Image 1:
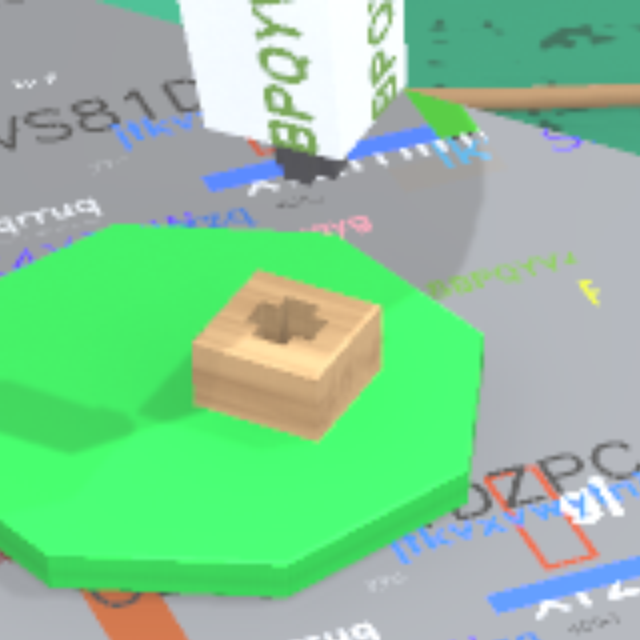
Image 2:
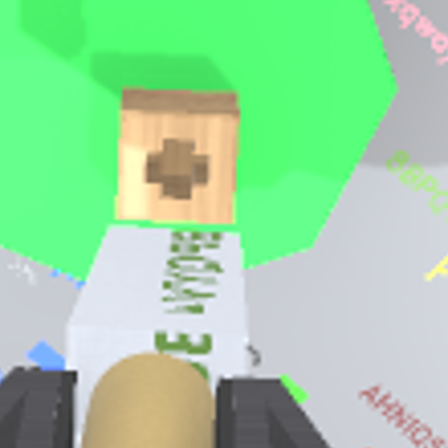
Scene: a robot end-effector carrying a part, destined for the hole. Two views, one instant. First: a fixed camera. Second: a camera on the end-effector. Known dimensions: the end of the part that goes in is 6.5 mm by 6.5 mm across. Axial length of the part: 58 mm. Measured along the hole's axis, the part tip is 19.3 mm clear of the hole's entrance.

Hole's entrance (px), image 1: (286, 321)
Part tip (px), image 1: (312, 165)
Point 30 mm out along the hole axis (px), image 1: (277, 61)
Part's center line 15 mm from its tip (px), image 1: (297, 34)
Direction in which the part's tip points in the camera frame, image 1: [0.01, 0.73, 0.69]
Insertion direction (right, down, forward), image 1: [-0.05, 0.74, 0.67]
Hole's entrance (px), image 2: (177, 169)
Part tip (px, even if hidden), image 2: (175, 269)
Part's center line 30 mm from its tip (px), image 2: (156, 398)
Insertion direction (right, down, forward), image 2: [0.04, -0.35, 0.94]
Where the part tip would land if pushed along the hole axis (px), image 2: (176, 196)
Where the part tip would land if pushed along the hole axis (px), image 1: (317, 330)
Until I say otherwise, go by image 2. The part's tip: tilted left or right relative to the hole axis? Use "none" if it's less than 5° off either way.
none
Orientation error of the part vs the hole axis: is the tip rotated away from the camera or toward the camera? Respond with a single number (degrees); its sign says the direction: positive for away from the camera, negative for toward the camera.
3
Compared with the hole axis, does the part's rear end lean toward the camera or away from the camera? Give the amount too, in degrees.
Toward, 3°
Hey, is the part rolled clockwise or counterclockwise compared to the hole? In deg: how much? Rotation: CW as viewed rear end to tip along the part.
0°
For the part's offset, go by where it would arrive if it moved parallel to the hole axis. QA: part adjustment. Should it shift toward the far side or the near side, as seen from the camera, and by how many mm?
Near side, 3.4 mm
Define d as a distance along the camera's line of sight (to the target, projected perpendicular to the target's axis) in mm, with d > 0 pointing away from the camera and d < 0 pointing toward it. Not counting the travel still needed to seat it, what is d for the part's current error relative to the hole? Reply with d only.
3.4
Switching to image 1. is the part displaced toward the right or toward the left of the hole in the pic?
toward the right
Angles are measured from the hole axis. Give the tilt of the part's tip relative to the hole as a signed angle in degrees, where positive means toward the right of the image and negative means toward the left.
+4°
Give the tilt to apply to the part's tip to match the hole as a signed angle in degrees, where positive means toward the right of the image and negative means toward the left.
-4°
